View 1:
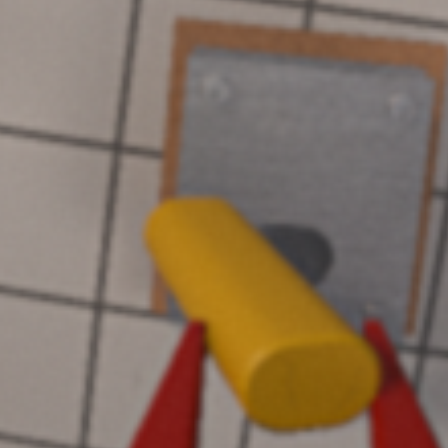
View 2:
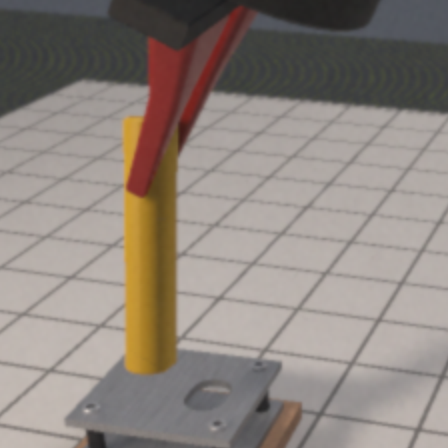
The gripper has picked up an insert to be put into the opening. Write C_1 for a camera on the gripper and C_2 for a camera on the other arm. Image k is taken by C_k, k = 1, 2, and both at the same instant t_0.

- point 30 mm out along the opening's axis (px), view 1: [287, 309]
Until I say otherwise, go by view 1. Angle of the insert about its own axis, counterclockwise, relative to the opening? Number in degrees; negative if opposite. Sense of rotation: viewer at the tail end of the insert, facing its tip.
6
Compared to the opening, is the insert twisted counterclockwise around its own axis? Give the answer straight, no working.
yes
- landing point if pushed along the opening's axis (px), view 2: [158, 421]
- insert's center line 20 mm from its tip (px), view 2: [151, 296]
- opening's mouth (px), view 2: [208, 394]
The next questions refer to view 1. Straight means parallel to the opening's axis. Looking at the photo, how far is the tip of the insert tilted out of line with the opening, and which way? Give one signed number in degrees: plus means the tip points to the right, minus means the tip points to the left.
-15°
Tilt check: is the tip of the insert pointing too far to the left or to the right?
left
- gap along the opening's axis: 1.85 cm
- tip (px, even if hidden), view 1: [192, 231]
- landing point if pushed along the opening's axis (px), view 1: [200, 205]
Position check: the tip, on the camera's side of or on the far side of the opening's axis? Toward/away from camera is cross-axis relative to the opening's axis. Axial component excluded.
camera's side
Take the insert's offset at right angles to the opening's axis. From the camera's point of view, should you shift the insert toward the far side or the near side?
The far side
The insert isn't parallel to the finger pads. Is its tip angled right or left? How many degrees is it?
16° left
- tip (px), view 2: [151, 366]
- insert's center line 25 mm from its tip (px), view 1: [226, 275]
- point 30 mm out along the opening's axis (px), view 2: [199, 306]
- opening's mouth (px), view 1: [286, 257]
